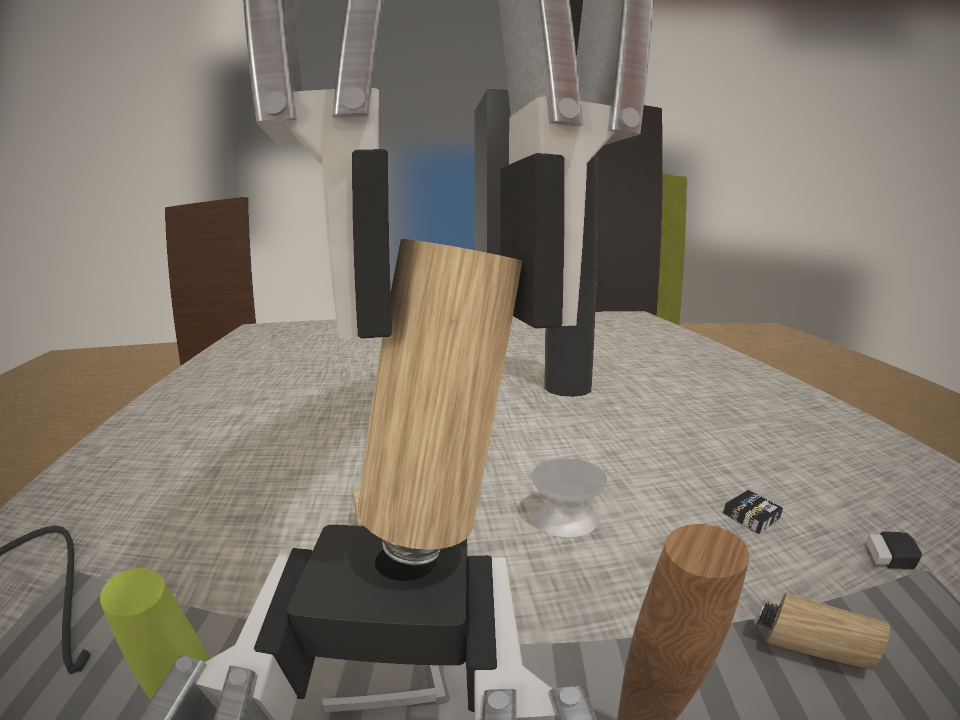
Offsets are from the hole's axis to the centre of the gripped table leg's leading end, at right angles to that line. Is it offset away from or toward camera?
Toward
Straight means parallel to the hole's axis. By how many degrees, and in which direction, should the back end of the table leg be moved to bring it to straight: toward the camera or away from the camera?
2°, toward the camera
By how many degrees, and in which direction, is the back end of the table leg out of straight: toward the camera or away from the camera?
2°, away from the camera
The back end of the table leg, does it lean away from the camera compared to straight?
Yes
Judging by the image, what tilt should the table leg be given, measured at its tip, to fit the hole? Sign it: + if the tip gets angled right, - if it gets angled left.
11°
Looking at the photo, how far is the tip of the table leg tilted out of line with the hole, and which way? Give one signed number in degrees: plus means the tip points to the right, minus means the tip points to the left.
-11°
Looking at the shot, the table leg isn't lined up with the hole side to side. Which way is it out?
Right
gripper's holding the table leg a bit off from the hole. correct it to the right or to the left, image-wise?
to the left
